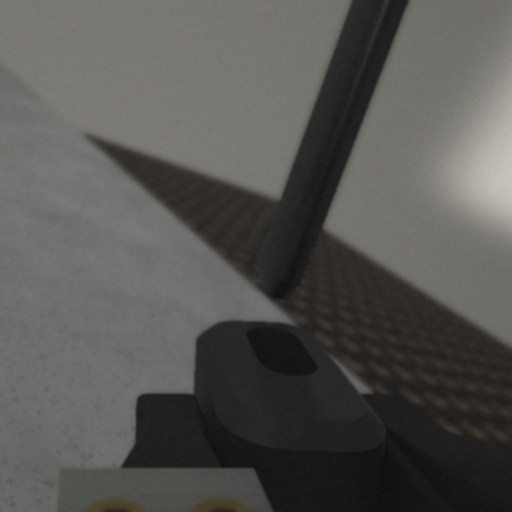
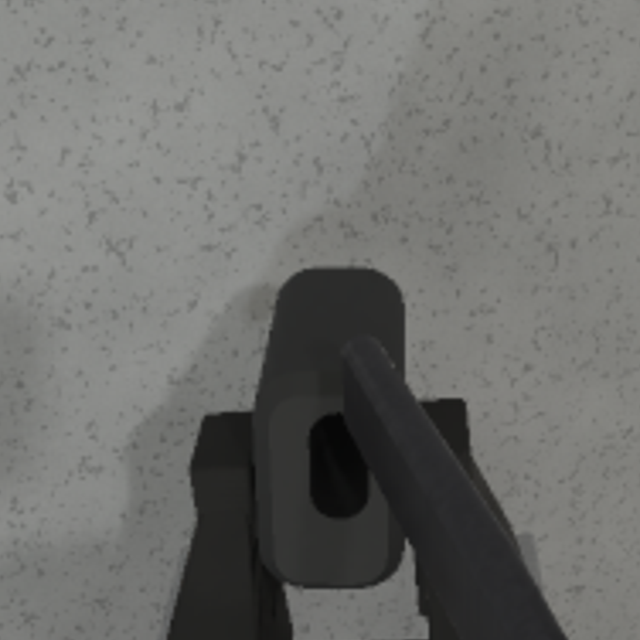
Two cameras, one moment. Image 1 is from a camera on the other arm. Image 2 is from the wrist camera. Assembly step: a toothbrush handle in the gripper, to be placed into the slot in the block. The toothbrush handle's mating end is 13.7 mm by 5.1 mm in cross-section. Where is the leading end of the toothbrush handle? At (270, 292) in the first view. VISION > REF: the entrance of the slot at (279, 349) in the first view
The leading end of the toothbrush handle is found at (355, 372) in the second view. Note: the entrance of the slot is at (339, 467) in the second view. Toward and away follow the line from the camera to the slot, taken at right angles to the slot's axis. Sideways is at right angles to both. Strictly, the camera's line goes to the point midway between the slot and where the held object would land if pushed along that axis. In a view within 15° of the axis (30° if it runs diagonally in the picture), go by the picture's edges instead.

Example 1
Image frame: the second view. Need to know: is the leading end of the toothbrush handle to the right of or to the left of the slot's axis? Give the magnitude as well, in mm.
1.2 mm right
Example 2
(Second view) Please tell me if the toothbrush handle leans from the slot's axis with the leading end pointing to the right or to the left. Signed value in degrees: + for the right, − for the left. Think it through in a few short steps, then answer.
Leading end at (355, 372)
50 mm back along its center line: (481, 584)
If it were straight, that would be at (339, 602)
The difference has a component of 140.5 px to the right
At about 10.56 px/mm, that's 140.5 / 10.56 = 13.3 mm
Its back end leans asin(13.3 / 50) = 15° that way, so its leading end points to the left
Final answer: -15
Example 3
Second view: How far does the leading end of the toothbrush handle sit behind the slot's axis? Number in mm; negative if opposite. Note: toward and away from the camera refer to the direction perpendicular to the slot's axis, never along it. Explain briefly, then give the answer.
The second view: leading end at (355, 372), slot at (339, 467)
The first view: leading end at (270, 292), slot at (279, 349)
Let g be the gap along the axis, d the offset away from the second view's camera, and s the offset to the right in the second view
s ≈ 1.2 mm
In the second view it looks -12.3 mm out along the axis: 0.5 g + 0.87 d - 0.01 s = -12.3
In the first view it looks 9.7 mm out along the axis: 0.91 g - 0.4 d + 0.09 s = 9.7
Solving: g = 3.5 mm, d = -16.1 mm
Final answer: -16.1
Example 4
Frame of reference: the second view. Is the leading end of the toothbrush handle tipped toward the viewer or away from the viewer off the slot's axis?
Away
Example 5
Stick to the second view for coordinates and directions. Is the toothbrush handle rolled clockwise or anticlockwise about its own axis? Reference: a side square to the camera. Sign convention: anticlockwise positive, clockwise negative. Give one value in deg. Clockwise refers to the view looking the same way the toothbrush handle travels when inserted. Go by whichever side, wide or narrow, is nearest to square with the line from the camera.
-26
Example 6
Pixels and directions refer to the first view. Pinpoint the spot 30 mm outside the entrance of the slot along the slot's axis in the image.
(295, 153)
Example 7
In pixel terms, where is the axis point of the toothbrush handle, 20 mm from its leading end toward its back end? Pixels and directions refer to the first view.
(310, 185)
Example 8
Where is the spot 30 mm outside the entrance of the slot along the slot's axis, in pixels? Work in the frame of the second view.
(328, 596)
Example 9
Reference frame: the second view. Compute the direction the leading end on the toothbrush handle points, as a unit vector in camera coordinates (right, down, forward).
[-0.24, -0.39, 0.89]
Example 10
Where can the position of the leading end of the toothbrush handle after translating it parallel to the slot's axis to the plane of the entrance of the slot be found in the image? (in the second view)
(356, 360)
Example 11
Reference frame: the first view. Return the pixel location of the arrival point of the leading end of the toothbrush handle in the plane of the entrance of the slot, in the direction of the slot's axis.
(269, 310)
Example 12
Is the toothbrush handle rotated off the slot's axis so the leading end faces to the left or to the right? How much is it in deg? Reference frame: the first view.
15° left
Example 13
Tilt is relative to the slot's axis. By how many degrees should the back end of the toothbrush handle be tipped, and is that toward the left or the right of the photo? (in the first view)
15°, toward the left.
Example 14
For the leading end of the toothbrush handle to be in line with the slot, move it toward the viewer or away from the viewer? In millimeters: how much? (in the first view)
16.0 mm toward
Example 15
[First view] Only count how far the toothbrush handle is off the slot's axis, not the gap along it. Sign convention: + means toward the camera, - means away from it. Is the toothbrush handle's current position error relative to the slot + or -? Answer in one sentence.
The error is -.
